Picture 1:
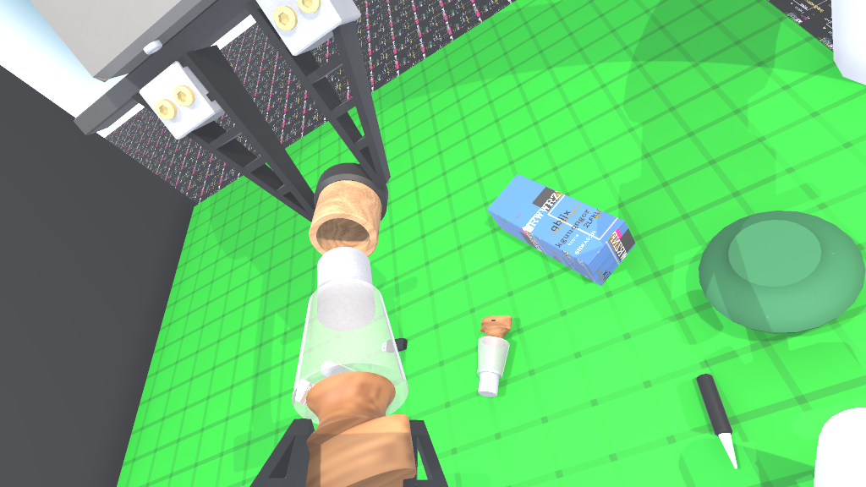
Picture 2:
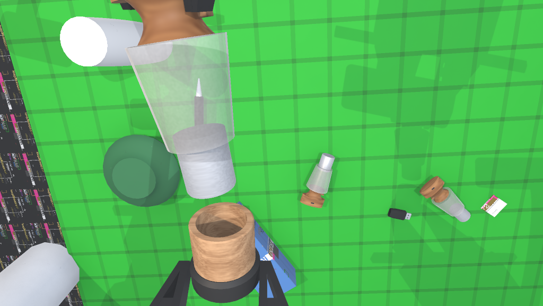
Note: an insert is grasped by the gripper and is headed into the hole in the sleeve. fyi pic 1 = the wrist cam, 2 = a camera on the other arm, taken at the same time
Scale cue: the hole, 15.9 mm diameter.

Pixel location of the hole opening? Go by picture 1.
(343, 238)

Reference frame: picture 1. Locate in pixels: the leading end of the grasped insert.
(343, 265)

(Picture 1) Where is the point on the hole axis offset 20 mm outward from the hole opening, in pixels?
(333, 288)

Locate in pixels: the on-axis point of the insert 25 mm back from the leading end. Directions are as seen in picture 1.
(348, 337)

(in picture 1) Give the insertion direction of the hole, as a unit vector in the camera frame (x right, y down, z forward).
[0.01, -0.67, 0.74]

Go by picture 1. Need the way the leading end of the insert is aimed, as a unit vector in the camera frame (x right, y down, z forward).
[-0.16, -0.67, 0.73]

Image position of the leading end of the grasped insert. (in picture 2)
(212, 187)

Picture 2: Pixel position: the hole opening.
(221, 220)

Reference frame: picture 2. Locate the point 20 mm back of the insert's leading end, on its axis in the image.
(196, 122)

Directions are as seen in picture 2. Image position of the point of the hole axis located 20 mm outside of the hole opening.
(216, 163)

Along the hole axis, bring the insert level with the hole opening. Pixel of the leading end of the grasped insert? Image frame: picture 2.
(215, 219)

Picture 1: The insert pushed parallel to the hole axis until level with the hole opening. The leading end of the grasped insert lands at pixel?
(349, 237)

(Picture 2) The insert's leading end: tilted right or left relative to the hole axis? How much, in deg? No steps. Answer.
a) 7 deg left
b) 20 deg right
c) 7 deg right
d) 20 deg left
c

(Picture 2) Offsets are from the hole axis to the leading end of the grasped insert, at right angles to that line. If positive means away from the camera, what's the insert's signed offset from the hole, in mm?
+0.8 mm

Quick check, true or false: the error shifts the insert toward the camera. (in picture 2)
False

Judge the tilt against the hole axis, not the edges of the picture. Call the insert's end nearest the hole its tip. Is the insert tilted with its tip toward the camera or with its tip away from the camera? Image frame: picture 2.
It's tilted 7° with its tip toward the camera.

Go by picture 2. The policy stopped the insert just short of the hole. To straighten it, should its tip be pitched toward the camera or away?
Its tip should be pitched away from the camera.

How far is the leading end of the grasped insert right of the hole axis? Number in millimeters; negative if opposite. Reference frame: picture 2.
-1.8

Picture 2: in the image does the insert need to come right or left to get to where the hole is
right
